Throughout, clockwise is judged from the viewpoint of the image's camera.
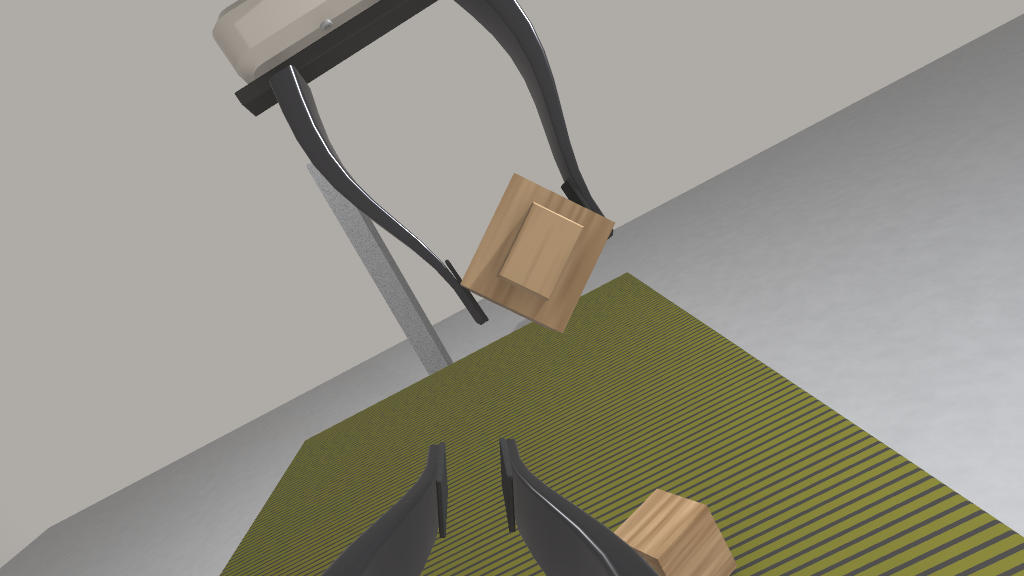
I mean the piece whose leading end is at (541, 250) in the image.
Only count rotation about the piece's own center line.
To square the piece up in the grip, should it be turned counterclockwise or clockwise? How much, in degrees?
30° clockwise
